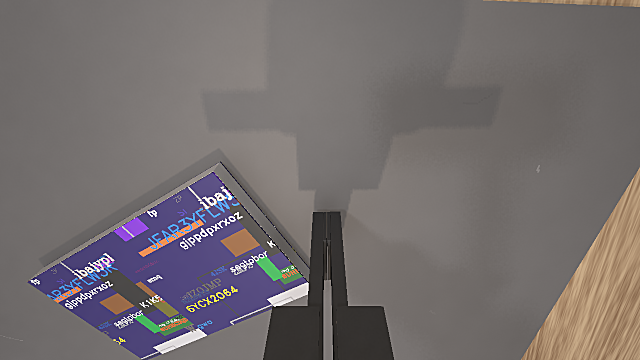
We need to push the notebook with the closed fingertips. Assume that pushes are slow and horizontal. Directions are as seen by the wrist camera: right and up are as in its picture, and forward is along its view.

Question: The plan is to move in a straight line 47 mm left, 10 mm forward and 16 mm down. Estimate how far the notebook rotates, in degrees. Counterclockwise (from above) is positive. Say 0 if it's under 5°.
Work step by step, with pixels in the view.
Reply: The push goes from [326, 231] to [235, 259].
In the view, it goes mostly left.
The center of mass is at [175, 278].
The push's line passes through the center of mass.
Pushing left, through the center of mass, slides it with almost no turn.
Answer: 0

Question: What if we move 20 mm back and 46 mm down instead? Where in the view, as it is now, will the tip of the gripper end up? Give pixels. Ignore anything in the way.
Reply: [327, 348]
